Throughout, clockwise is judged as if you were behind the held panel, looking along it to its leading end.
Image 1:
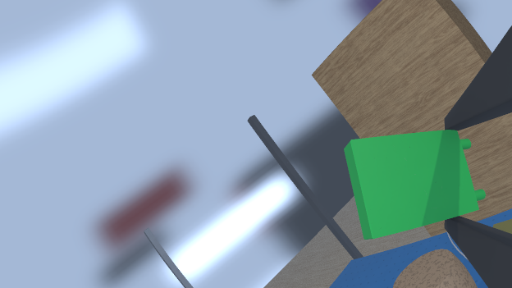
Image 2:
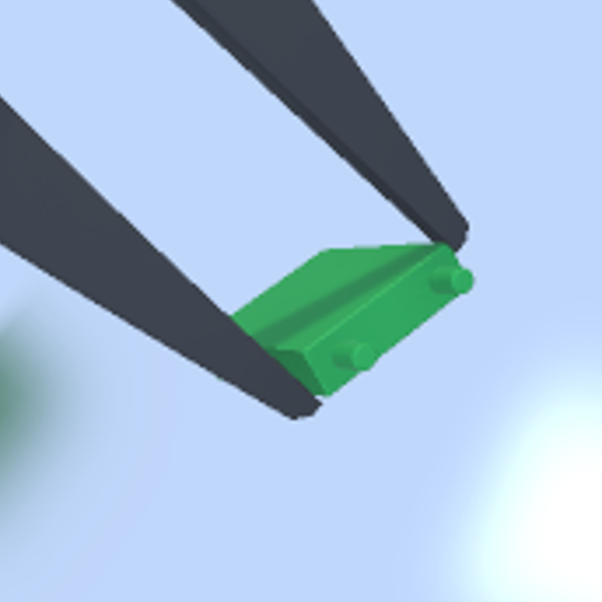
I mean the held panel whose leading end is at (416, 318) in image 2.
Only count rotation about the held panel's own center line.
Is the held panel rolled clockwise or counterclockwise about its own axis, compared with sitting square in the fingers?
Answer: Counterclockwise

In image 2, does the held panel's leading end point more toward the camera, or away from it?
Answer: Toward

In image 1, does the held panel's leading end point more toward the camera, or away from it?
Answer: Away
